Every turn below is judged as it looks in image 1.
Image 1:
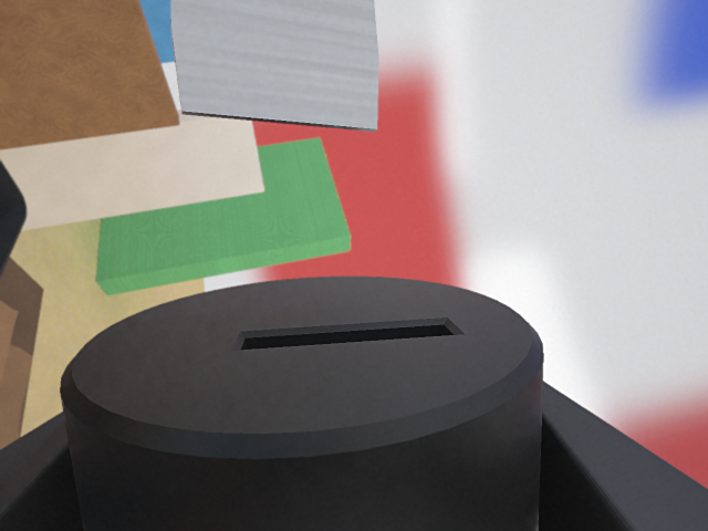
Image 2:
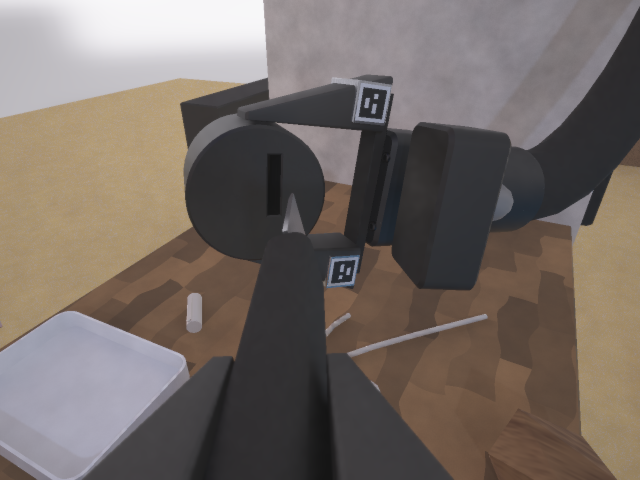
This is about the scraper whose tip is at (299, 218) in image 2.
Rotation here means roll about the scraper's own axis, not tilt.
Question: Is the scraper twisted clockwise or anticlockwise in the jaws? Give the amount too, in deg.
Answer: 13° clockwise

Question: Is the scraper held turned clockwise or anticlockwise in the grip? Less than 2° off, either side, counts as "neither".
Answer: Clockwise
